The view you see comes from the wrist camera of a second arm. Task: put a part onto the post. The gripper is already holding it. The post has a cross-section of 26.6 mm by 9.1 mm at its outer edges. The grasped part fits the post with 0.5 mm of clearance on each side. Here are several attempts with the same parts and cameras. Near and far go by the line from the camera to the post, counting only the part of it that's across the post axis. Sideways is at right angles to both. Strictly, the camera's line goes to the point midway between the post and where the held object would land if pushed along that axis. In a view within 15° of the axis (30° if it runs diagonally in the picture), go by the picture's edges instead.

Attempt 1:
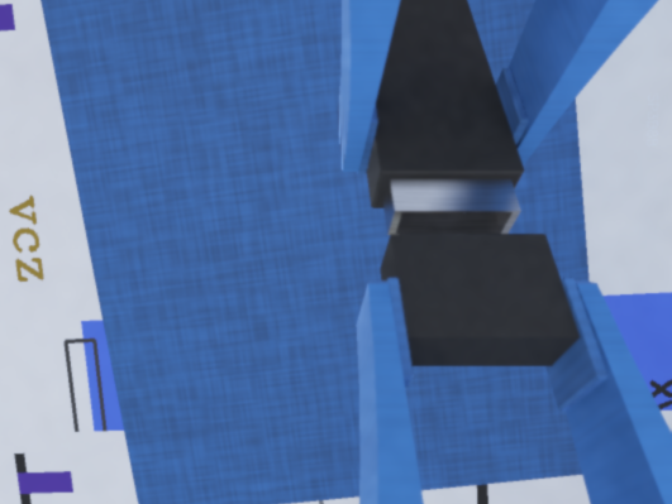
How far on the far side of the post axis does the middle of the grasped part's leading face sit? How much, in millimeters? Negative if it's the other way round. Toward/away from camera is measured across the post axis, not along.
0.0
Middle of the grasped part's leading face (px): (459, 251)
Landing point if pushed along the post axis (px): (452, 223)
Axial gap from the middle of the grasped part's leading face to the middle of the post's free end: 7.2 mm

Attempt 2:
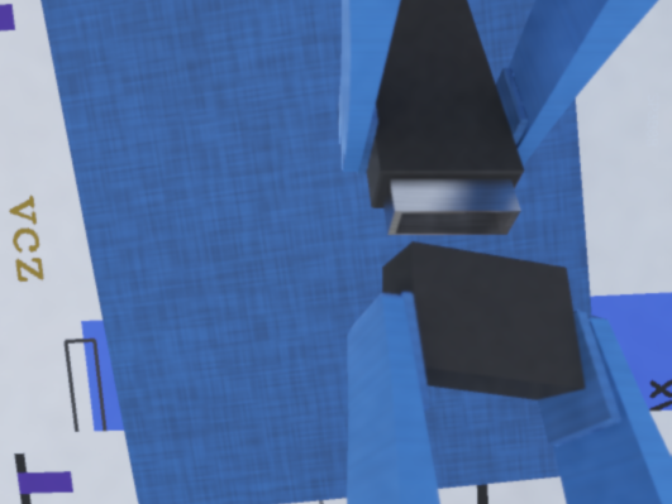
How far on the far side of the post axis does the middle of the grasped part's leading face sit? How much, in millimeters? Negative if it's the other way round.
-6.4
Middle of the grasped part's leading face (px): (471, 266)
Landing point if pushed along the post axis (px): (457, 205)
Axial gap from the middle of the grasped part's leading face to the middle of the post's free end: 14.7 mm

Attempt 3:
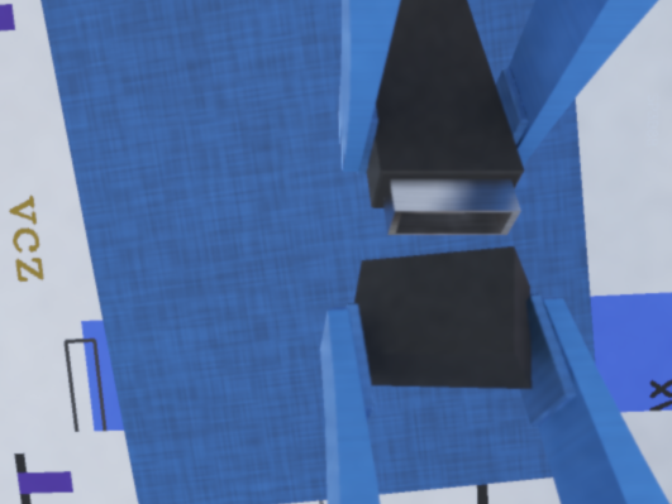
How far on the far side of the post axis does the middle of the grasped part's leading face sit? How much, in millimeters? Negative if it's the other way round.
1.0
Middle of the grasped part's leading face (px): (443, 271)
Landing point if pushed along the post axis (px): (434, 229)
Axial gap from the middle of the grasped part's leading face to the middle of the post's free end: 10.7 mm

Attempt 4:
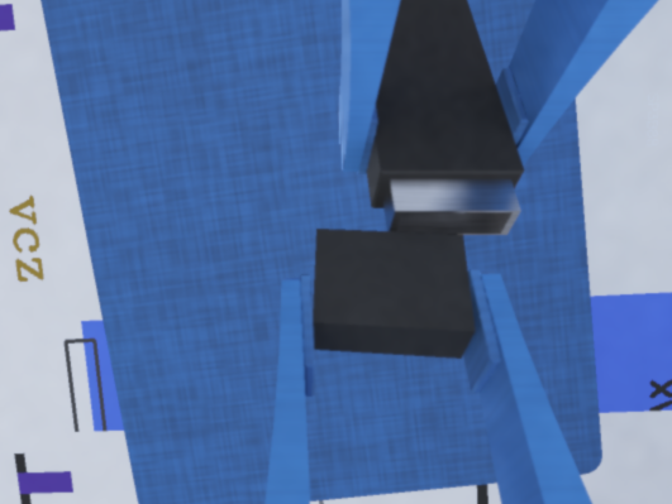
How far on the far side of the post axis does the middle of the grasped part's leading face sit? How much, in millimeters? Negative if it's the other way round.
2.9
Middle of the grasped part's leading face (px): (385, 247)
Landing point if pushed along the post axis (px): (384, 241)
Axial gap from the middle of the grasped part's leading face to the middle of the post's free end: 1.6 mm

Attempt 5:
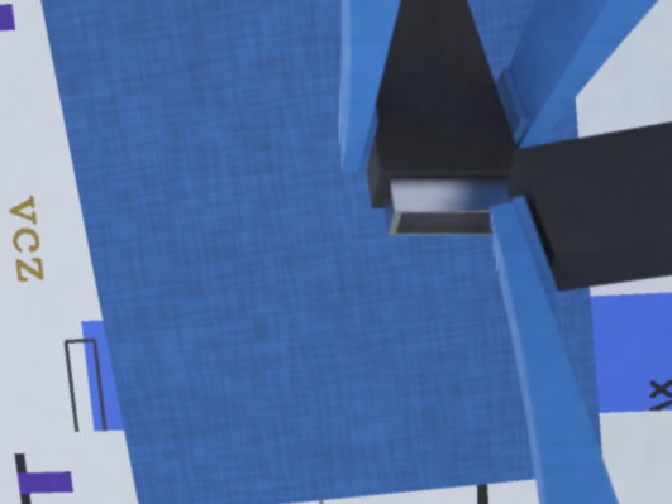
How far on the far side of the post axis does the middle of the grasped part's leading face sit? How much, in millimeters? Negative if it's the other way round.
-11.5
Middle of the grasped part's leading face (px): (598, 155)
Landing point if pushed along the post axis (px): (595, 149)
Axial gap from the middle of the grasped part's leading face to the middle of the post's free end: 1.5 mm
